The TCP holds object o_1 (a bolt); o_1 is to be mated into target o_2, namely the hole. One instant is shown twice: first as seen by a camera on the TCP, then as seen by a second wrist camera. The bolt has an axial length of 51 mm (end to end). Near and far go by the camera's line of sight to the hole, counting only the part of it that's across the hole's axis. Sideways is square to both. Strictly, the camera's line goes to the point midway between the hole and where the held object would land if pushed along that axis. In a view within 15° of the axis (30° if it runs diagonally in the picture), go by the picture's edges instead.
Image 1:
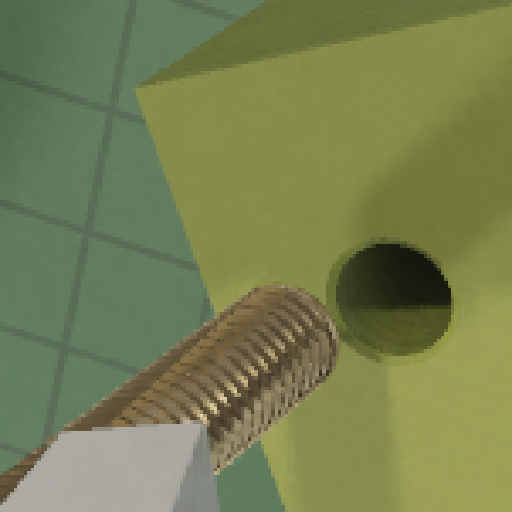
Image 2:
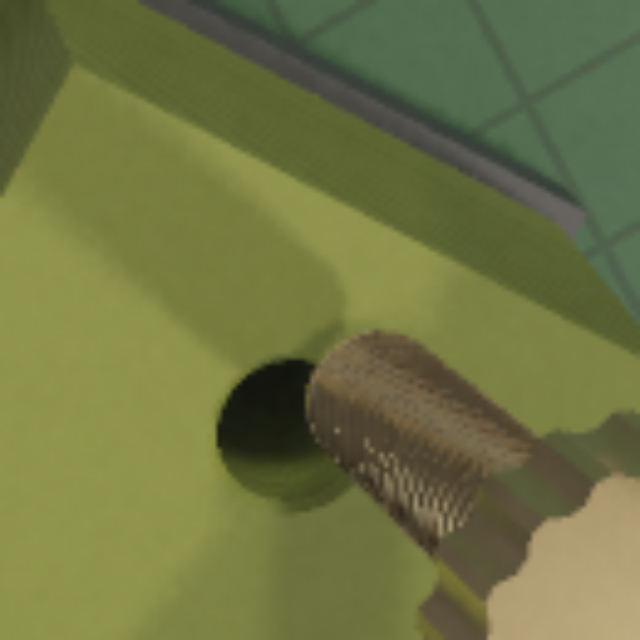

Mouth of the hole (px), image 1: (391, 302)
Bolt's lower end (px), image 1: (288, 335)
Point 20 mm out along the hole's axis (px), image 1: (300, 406)
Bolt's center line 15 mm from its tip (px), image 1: (183, 418)
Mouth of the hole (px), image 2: (291, 434)
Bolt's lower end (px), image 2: (373, 399)
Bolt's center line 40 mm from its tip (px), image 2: (603, 603)
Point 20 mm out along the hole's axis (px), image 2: (355, 564)
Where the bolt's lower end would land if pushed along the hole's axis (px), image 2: (352, 361)
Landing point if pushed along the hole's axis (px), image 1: (318, 304)

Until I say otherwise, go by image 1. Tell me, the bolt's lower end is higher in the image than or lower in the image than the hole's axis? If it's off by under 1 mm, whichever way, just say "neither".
neither

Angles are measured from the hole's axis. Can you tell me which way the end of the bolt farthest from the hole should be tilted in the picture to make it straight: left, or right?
Right

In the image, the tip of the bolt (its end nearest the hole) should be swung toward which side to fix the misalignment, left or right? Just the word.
left

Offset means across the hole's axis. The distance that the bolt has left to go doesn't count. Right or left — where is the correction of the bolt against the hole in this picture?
Right

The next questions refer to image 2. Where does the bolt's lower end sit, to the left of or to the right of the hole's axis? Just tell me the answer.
Right

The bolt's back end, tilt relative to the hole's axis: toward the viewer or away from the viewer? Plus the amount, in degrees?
Toward, 3°
